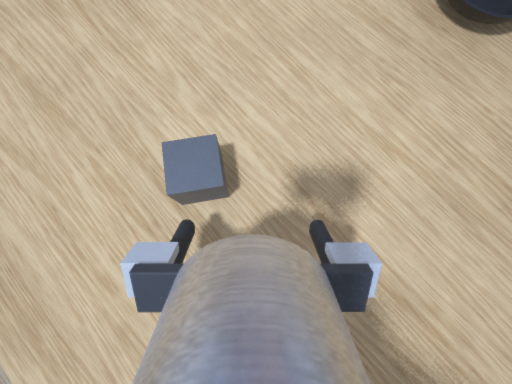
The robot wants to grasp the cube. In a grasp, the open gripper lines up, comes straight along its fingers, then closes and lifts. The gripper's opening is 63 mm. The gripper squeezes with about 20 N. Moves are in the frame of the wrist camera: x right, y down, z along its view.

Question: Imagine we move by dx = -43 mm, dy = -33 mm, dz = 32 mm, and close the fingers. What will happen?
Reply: It's held firmly, and lifts cleanly.

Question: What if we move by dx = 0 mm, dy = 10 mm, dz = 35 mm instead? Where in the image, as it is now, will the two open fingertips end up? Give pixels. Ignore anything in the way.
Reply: [207, 234] and [298, 235]

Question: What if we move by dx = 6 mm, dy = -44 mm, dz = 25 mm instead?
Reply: [213, 154] and [309, 154]

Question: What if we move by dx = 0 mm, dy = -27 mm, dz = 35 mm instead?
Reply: [207, 180] and [298, 180]
